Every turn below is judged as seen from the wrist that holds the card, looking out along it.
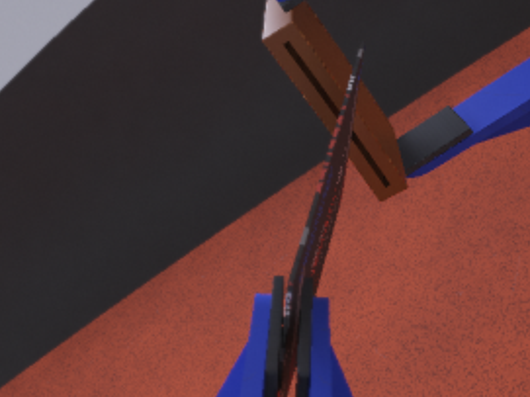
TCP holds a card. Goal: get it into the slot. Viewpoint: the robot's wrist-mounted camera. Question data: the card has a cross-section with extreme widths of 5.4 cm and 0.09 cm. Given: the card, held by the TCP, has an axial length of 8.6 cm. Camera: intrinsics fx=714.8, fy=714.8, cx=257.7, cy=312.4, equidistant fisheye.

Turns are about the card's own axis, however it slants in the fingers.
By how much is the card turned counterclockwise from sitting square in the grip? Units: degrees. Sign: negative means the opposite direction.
-2
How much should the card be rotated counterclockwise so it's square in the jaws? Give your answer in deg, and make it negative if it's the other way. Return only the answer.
2
